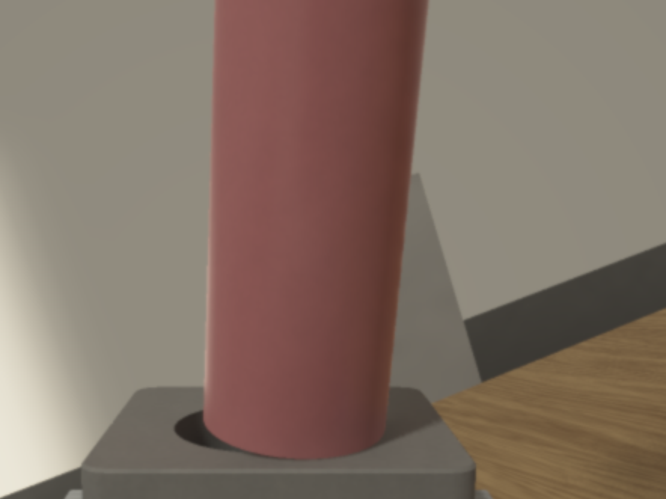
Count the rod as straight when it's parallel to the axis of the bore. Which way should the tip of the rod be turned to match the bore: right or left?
Right
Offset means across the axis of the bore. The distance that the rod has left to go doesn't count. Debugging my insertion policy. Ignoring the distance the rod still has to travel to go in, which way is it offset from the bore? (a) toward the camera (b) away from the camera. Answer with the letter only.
a
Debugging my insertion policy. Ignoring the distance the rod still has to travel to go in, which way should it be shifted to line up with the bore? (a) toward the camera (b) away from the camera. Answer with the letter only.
b
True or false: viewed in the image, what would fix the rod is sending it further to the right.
False
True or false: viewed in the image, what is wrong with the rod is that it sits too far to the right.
True
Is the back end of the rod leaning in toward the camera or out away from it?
toward
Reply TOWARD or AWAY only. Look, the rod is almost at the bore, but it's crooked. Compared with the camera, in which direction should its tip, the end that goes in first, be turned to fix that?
TOWARD
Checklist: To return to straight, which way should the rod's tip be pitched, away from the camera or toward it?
The tip should be pitched 8° toward the camera.
